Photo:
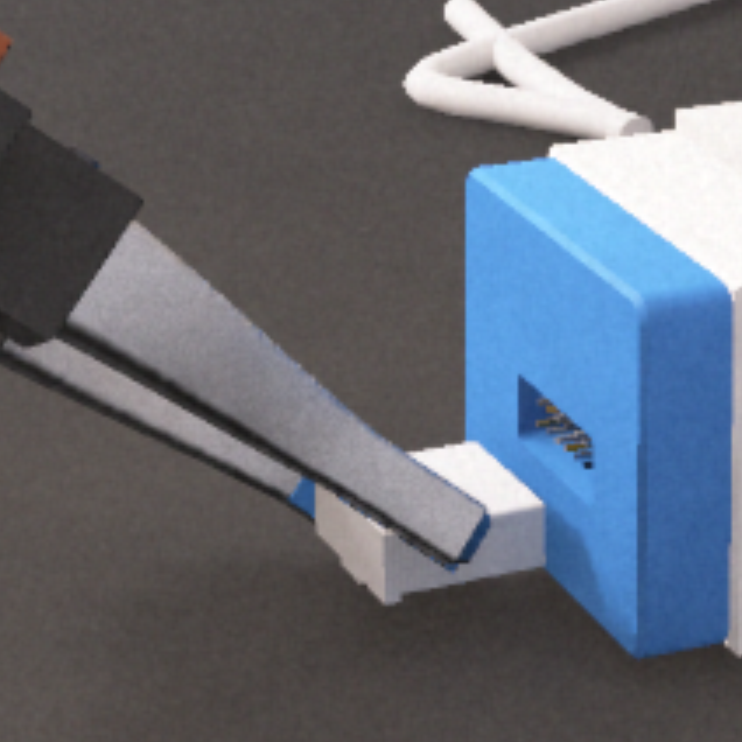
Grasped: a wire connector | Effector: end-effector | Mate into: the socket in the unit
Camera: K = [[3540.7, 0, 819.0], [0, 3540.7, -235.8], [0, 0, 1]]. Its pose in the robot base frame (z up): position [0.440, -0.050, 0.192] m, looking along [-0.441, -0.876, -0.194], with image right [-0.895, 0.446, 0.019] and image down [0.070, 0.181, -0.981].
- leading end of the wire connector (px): (510, 502)
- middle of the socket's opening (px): (554, 439)
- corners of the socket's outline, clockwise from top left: (518, 372), (593, 439), (592, 509), (518, 439)
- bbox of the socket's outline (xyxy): [518, 372, 593, 509]
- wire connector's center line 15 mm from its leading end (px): (398, 523)
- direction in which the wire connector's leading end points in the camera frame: [0.89, -0.08, 0.44]
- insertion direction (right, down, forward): [0.89, -0.07, 0.44]

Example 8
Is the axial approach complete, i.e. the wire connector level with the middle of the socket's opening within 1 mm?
no
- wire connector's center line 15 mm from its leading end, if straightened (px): (398, 521)
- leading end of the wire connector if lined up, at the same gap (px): (528, 443)
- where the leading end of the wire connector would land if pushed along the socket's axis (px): (536, 497)

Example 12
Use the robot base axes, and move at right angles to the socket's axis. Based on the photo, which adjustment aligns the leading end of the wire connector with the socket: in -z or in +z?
+z

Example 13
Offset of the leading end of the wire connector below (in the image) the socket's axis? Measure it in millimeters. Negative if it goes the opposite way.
7

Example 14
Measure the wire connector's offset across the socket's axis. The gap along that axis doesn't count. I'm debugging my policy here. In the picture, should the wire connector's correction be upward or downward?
Upward

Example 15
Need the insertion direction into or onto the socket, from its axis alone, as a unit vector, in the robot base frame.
[-1.00, 0.00, 0.00]

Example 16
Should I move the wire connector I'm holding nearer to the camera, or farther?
I should move it nearer.

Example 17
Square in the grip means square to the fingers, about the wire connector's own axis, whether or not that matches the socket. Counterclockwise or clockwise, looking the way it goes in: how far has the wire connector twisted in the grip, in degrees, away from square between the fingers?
clockwise, 21.5 degrees

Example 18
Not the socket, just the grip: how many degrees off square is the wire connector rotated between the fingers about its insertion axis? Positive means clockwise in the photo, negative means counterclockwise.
21.5°

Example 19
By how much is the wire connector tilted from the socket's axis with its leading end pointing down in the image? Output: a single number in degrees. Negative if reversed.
-0.9

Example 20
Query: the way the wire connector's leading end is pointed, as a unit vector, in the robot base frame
[-1.00, -0.01, 0.01]

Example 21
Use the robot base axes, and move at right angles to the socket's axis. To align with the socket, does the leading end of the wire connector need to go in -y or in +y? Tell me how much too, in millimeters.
+y, 6 mm
